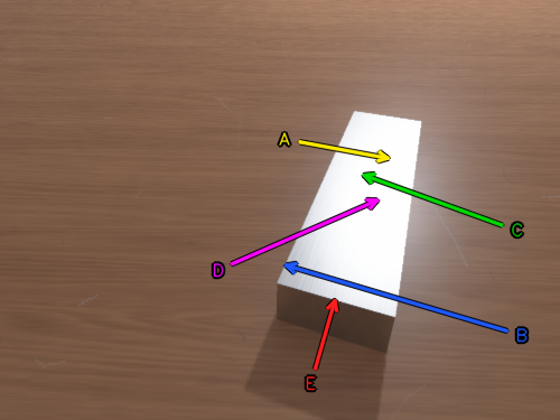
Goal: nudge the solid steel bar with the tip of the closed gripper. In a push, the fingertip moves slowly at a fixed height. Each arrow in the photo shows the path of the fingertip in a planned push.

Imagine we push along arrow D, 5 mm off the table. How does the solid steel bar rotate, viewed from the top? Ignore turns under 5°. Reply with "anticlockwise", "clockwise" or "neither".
anticlockwise
